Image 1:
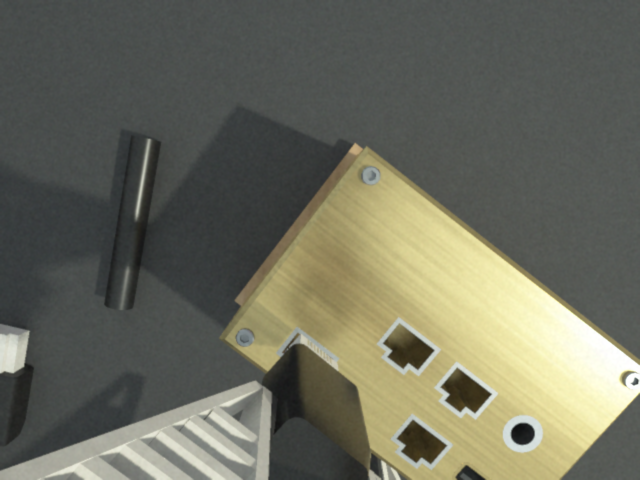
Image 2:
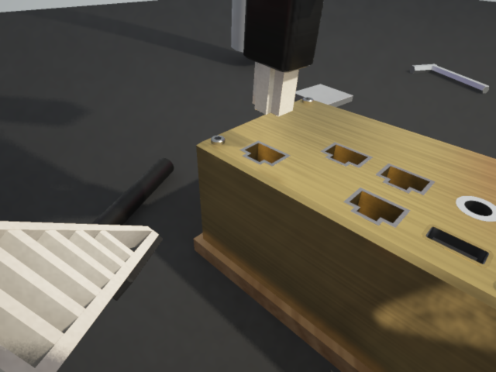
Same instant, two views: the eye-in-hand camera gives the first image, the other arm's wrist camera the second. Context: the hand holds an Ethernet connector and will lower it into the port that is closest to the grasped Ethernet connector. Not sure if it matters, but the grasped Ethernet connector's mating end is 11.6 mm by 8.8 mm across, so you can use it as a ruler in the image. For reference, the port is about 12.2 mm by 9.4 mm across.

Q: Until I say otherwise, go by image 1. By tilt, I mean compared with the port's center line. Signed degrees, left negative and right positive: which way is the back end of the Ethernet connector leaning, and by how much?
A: +2°
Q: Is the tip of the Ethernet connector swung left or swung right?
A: It's swung left.
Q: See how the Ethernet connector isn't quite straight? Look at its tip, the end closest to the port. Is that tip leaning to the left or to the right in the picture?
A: Left
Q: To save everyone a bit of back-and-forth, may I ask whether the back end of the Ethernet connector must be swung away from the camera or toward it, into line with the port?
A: Toward
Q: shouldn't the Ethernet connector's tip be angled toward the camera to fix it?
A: no
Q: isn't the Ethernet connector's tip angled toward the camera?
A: yes
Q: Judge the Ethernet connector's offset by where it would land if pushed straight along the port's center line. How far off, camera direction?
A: 5 mm too close to the camera.
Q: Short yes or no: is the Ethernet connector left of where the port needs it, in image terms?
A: No
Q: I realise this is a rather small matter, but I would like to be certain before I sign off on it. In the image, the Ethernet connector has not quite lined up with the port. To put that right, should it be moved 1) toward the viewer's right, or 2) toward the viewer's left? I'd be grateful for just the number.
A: 2
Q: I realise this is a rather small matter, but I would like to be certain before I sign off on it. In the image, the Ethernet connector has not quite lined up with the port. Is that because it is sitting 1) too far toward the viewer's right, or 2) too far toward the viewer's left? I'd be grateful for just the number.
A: 1
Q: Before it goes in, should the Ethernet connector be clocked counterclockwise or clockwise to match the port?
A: counterclockwise
